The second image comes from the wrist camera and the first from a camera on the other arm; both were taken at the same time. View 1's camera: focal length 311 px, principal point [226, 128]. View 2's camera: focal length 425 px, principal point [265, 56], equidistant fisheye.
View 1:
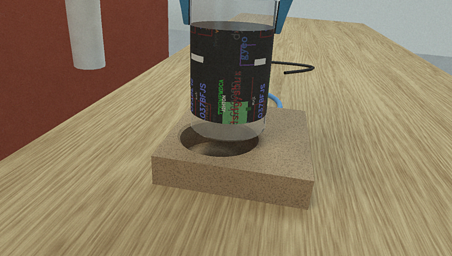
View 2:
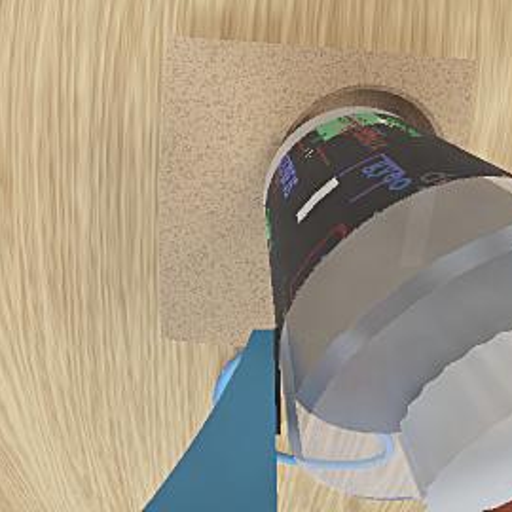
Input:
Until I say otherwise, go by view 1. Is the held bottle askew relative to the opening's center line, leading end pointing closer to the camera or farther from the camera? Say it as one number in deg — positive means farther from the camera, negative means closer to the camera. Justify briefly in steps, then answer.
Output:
If it were straight, the held bottle would be seen about 65° from end-on
It's seen about 66° from end-on
Its rear end leans 66 - 65 = 1° farther from the camera, so its leading end points closer to the camera
Answer: -1
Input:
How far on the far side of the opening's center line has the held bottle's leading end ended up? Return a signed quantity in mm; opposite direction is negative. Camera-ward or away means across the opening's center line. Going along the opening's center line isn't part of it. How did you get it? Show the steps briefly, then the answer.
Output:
View 1: leading end at [227, 126], opening at [218, 135]
View 2: leading end at [351, 191], opening at [365, 174]
Let g be the gap along the axis, d the offset away from view 1's camera, and s the offset to the right in view 1
s ≈ 7.2 mm
In view 1 it looks 8.4 mm out along the axis: 0.89 g + 0.46 d - 0.01 s = 8.4
In view 2 it looks -7.5 mm across the axis (right is positive): -0.59 d - 0.81 s = -7.5
Solving: g = 8.1 mm, d = 2.8 mm
Answer: 2.8
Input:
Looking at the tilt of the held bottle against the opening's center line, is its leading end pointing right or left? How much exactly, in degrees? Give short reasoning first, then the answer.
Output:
Leading end at [227, 126]
50 mm back along its center line: [230, 64]
If it were straight, that would be at [232, 65]
The difference has a component of 1.8 px left
At about 1.34 px/mm, that's 1.8 / 1.34 = 1.3 mm
Its rear end leans asin(1.3 / 50) = 1° that way, so its leading end points right
Answer: 1° right
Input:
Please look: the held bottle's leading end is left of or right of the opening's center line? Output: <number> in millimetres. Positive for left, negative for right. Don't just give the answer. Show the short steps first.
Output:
Leading end at [227, 126], opening at [218, 135]
Gap along the axis ≈ 8.0 mm
Pushed straight in, it lands at [227, 134]
Its miss has a component of 8.7 px right
Scale that way ≈ 1.22 px/mm
Offset = 8.7 / 1.22 = 7.1 mm
Answer: -7.1
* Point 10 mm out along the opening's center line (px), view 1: [219, 124]
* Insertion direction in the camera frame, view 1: [-0.06, 0.90, 0.44]
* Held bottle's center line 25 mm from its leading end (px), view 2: [370, 220]
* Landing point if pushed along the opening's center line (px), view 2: [346, 184]
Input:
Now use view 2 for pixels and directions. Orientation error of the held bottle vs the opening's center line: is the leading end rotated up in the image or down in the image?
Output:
Up
